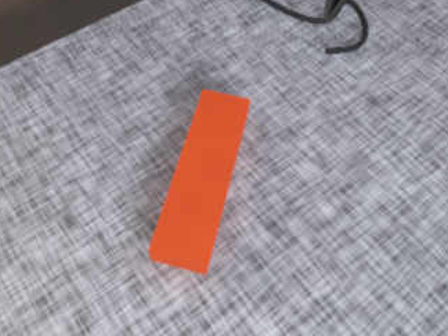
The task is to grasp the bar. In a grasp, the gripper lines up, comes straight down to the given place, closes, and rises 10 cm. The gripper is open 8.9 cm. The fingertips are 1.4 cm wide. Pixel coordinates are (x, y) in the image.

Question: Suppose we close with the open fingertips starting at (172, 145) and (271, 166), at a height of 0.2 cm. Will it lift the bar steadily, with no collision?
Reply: Yes.
